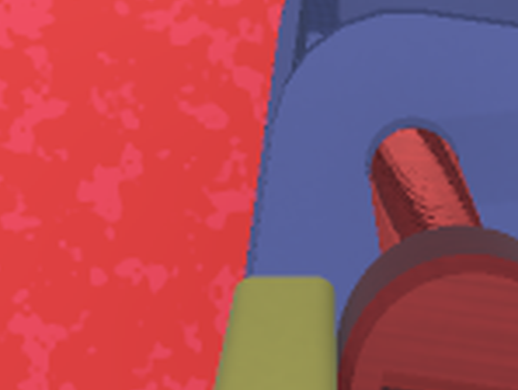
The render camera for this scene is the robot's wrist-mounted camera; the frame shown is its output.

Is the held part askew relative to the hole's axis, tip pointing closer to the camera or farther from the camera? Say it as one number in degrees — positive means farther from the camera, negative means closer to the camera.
8
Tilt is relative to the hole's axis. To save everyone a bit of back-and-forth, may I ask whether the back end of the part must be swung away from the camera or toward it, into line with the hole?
Away
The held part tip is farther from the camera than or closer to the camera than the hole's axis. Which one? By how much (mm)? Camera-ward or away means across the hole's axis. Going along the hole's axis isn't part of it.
Closer, 0.1 mm
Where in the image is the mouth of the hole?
[412, 163]
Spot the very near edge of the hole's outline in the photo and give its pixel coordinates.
[404, 117]
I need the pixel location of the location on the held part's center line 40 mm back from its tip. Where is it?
[454, 329]
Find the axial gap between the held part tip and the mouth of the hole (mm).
2.2 mm
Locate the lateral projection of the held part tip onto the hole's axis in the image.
[413, 173]
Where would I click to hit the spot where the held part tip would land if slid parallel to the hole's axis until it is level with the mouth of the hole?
[412, 162]
